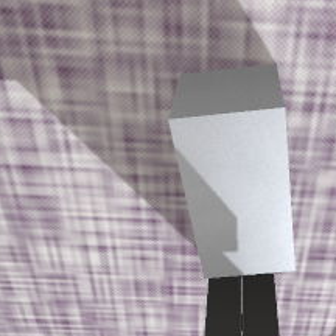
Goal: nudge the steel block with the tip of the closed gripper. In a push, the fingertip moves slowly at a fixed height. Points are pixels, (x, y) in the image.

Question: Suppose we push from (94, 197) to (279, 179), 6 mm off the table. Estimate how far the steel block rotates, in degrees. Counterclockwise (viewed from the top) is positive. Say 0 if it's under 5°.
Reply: 56
